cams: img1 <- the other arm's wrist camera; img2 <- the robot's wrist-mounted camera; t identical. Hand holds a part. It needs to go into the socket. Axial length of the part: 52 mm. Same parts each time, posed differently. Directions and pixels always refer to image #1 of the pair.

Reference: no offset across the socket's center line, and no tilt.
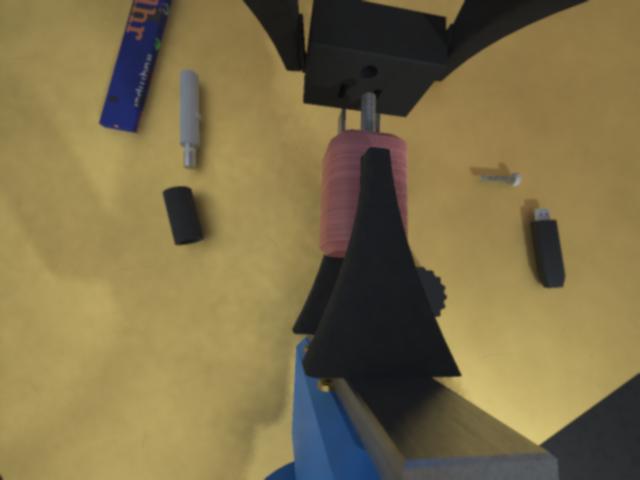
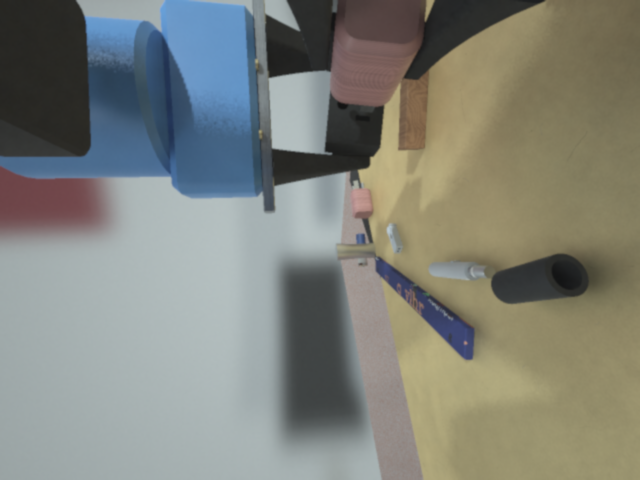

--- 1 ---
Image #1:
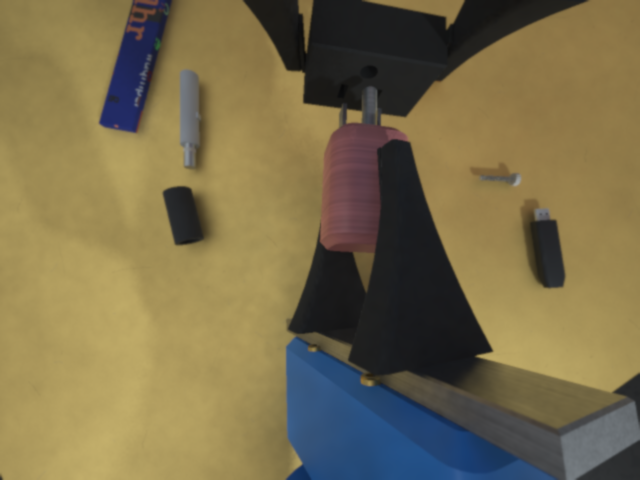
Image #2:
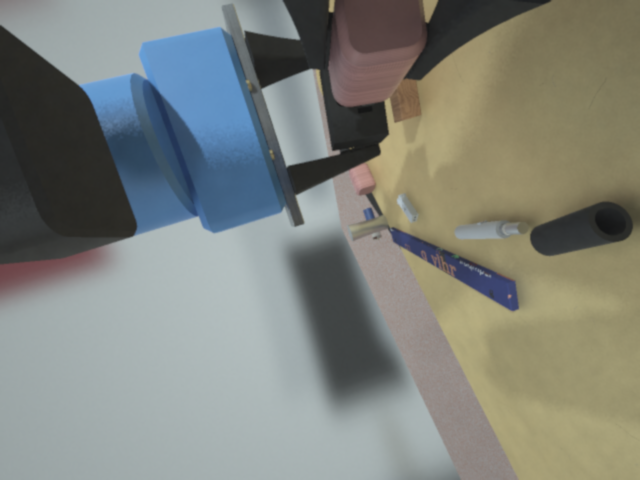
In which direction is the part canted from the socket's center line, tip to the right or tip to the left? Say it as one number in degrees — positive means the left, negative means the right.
0
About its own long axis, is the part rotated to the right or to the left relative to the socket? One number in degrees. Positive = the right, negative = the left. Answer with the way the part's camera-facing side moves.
0
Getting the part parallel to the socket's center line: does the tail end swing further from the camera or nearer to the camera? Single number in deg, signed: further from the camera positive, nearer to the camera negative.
0
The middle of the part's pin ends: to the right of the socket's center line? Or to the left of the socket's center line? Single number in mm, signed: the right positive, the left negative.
0.3

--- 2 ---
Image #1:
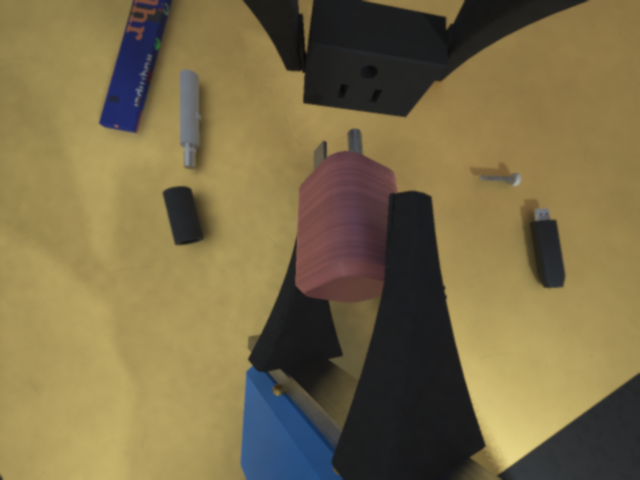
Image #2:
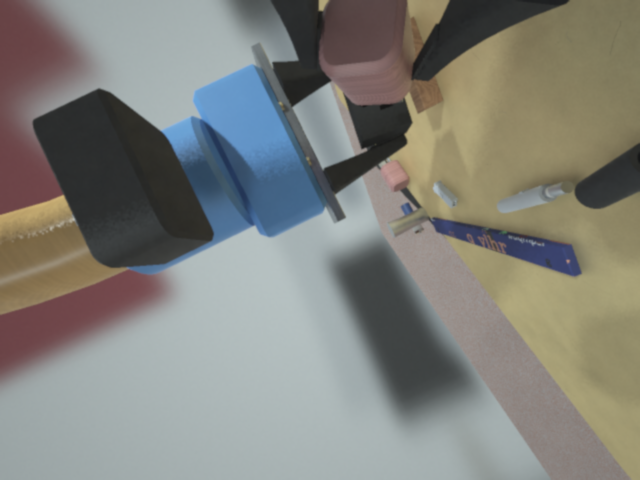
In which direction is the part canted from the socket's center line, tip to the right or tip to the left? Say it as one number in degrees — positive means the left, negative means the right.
4
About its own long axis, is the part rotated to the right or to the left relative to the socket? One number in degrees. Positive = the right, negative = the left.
24
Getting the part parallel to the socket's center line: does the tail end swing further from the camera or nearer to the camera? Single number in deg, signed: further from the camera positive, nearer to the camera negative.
17
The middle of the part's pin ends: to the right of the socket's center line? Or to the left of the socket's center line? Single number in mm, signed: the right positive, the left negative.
-6.5
